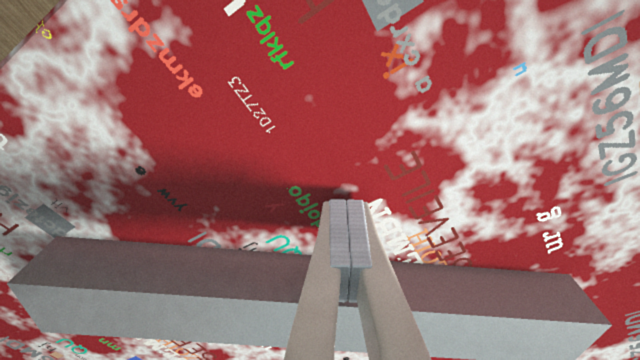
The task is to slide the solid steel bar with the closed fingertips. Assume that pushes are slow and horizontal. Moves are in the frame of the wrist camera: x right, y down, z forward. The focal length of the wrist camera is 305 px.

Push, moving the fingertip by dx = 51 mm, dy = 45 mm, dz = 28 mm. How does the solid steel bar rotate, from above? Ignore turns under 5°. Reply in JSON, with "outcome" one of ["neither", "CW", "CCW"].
{"outcome": "CW"}
